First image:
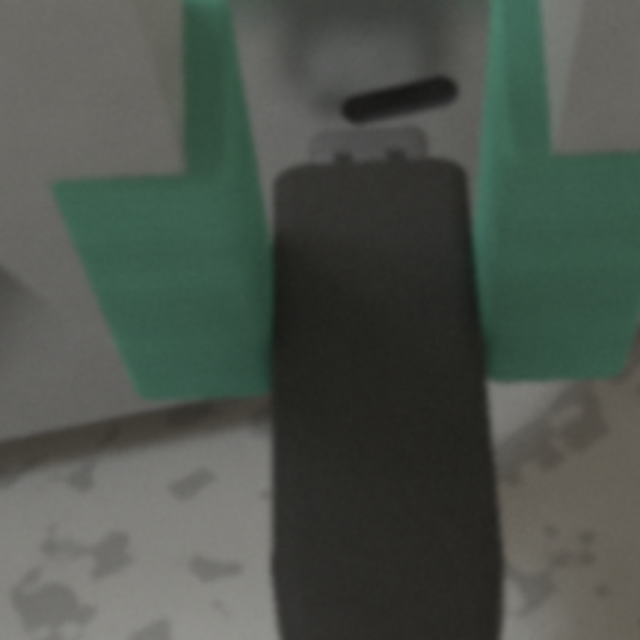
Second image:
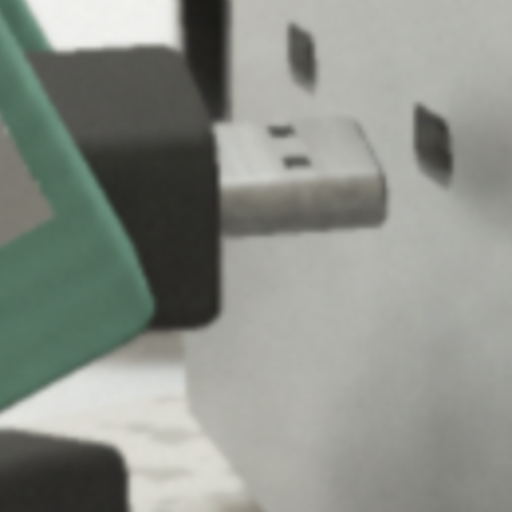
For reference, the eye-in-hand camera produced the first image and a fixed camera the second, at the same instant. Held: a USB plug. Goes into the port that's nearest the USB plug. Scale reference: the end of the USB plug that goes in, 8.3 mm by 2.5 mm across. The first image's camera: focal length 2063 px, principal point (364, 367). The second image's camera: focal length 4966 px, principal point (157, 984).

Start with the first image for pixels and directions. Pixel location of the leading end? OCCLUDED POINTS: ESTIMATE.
(368, 140)

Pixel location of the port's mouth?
(399, 101)

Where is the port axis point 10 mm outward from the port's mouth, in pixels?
(405, 192)

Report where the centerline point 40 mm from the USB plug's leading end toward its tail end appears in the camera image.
(388, 586)

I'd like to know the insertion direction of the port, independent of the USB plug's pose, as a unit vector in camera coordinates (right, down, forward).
[-0.02, -0.70, 0.71]

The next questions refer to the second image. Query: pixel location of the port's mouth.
(432, 146)

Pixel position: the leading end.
(370, 170)

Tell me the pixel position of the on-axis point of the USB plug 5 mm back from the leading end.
(248, 179)

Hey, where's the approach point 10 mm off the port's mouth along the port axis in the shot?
(183, 160)

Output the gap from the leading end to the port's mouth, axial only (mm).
2.1 mm

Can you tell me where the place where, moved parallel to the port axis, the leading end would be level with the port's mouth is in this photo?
(421, 167)

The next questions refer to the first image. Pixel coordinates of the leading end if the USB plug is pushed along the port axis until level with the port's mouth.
(367, 121)

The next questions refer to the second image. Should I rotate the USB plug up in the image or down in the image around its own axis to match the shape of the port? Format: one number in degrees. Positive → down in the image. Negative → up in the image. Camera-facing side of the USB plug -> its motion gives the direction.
-13

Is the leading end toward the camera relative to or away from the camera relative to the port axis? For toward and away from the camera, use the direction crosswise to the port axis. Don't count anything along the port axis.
Away

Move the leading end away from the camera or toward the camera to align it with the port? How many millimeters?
Toward, 2.8 mm

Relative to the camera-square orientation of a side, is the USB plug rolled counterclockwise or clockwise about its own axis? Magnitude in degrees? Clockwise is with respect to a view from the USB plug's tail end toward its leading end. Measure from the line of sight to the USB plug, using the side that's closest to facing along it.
Clockwise, 20°
